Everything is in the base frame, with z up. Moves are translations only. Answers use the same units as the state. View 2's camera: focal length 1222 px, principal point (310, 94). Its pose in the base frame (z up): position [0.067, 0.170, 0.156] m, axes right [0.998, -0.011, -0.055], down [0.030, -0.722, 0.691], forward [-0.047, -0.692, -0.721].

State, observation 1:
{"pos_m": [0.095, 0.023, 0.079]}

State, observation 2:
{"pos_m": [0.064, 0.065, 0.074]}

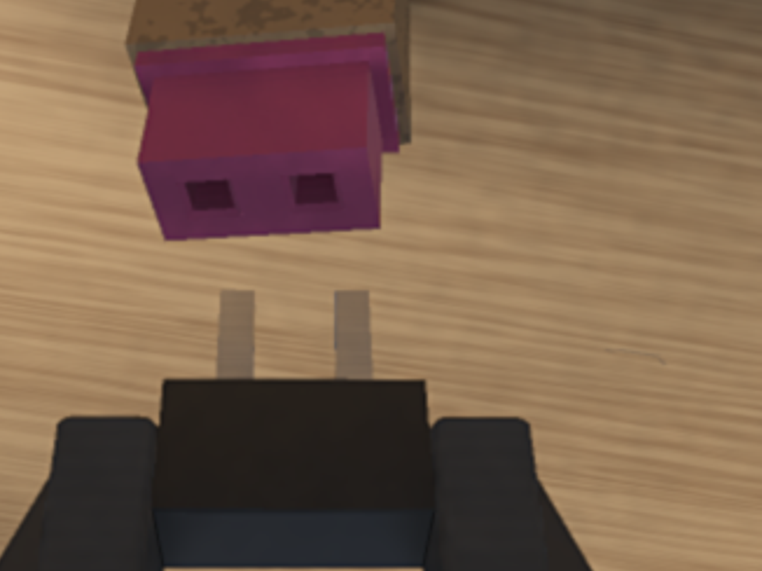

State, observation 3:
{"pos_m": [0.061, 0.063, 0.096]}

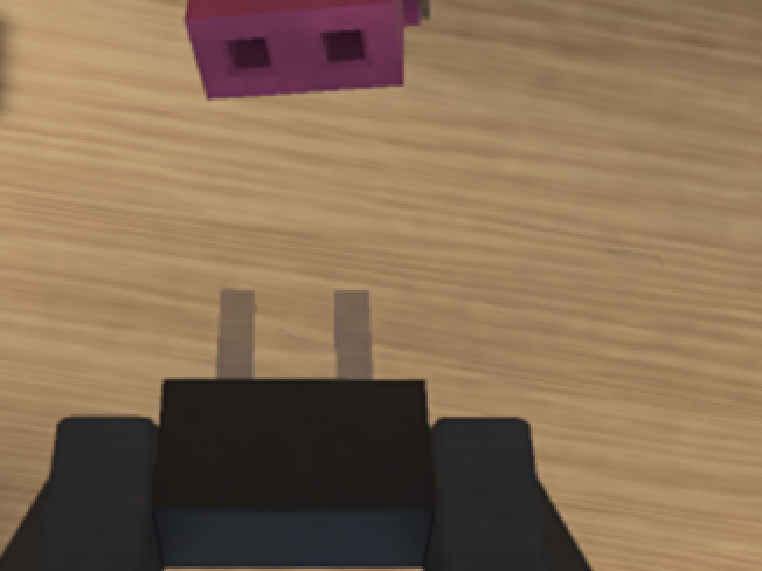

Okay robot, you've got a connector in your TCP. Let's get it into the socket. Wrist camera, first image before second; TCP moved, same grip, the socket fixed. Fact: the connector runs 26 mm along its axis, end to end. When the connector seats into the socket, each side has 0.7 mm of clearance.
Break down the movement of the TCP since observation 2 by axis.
[-0.003, -0.002, 0.022]
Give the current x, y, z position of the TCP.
[0.061, 0.063, 0.096]
